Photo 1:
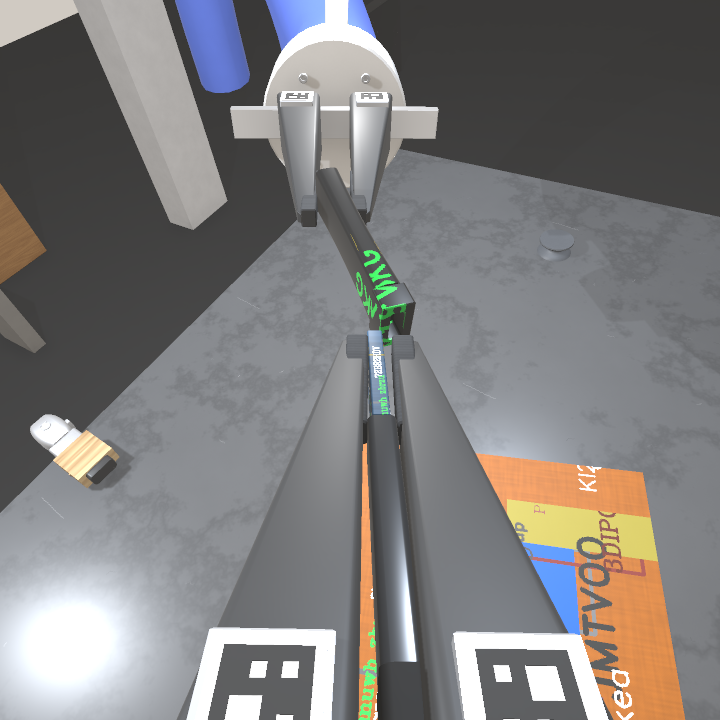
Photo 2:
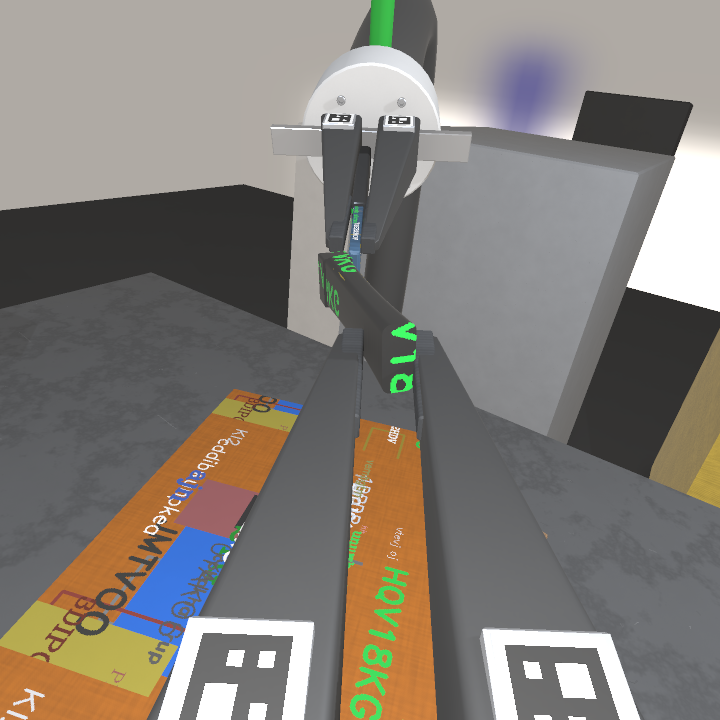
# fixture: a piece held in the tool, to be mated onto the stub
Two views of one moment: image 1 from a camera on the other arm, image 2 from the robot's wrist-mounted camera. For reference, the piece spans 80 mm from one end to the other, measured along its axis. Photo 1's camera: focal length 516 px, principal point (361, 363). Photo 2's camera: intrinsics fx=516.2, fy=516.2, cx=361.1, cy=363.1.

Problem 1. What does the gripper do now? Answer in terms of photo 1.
Tilt the piece's back end 16° right and 20° farther from the camera, pivoting on its leading end. Move the piece 8 mm left. Then push it straight on.
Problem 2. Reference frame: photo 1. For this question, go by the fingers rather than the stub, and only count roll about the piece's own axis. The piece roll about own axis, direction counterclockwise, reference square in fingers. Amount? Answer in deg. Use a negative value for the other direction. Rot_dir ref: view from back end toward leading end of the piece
2
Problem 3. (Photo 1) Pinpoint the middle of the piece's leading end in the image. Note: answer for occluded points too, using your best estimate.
(396, 326)
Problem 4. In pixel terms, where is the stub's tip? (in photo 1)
(373, 345)
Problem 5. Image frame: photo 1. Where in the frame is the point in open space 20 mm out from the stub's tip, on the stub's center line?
(371, 313)
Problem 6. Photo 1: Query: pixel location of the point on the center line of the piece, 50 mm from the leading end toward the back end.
(349, 234)
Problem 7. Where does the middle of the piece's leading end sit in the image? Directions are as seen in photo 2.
(333, 275)
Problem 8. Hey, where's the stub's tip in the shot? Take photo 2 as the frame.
(354, 265)
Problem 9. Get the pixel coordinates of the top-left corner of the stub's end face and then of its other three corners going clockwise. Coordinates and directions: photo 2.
(349, 253), (358, 253), (358, 276), (350, 276)
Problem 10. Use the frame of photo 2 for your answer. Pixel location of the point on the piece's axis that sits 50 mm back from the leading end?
(367, 319)
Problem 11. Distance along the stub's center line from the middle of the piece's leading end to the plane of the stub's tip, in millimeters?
10 mm
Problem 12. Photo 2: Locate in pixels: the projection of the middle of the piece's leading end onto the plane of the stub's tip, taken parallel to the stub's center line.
(334, 262)
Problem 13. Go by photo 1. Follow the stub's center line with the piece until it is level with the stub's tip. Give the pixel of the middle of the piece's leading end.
(399, 342)
